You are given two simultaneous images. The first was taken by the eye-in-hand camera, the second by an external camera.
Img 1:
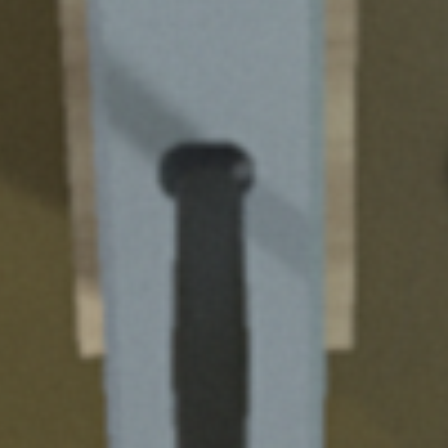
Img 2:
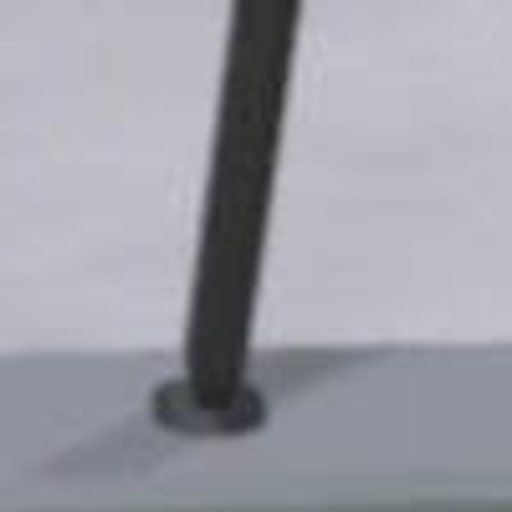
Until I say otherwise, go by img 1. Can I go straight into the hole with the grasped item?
No. Tilt the grasped item's rear end 7° away from the camera, pivoting on its leading end. Then push it straight in.
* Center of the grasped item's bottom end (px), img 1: (209, 176)
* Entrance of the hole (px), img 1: (206, 173)
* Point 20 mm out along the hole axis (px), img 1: (206, 251)
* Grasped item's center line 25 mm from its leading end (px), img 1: (209, 254)
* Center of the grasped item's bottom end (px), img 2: (208, 400)
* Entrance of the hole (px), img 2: (209, 406)
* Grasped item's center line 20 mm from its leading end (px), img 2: (242, 169)
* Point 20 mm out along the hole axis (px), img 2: (213, 174)
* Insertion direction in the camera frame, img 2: [-0.02, 0.89, 0.45]
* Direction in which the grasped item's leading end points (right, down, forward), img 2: [-0.13, 0.89, 0.44]
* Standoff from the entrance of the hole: 0.7 mm
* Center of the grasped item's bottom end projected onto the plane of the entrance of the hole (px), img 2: (208, 408)
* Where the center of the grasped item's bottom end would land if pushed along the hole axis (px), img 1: (209, 174)
